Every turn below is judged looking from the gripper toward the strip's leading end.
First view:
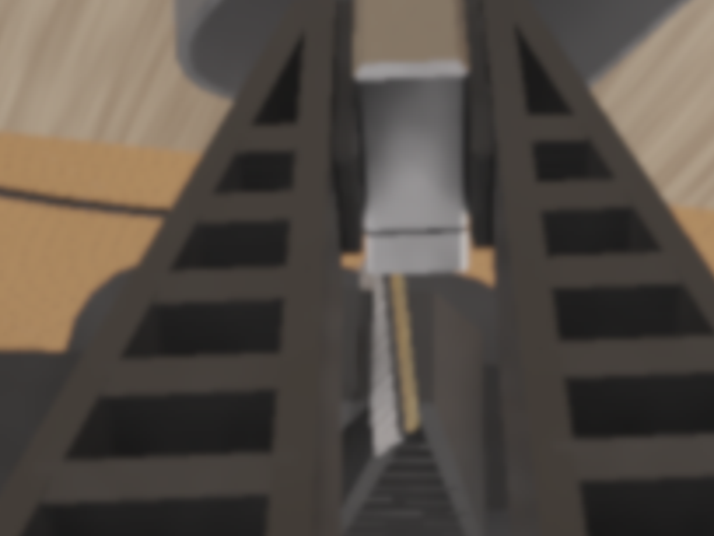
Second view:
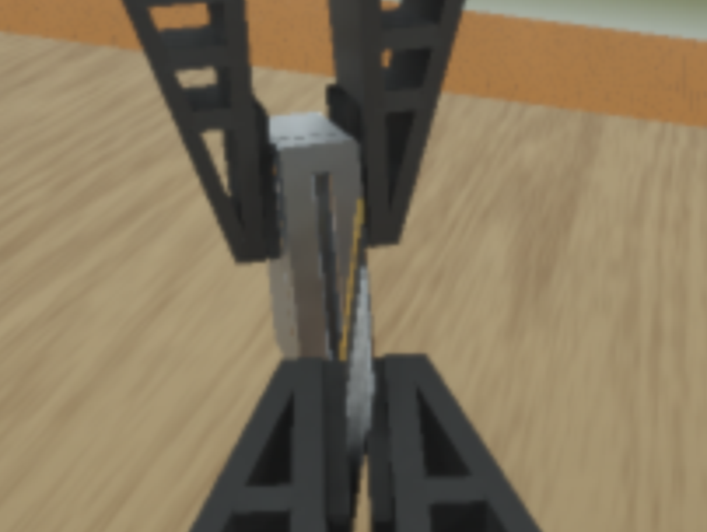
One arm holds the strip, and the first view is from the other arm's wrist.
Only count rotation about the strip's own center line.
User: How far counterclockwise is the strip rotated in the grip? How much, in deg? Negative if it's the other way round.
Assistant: -7
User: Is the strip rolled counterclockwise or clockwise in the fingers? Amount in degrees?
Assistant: clockwise, 7°
